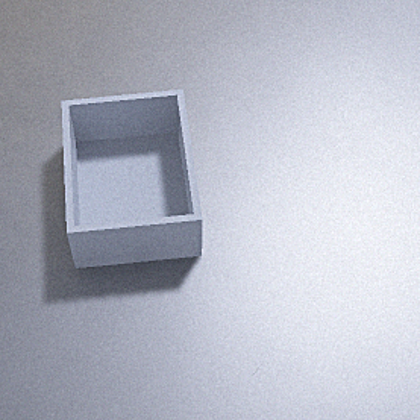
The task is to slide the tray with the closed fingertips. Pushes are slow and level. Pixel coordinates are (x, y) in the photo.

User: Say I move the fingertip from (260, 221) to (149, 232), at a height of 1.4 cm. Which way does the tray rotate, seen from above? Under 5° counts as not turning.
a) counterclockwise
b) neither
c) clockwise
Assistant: c
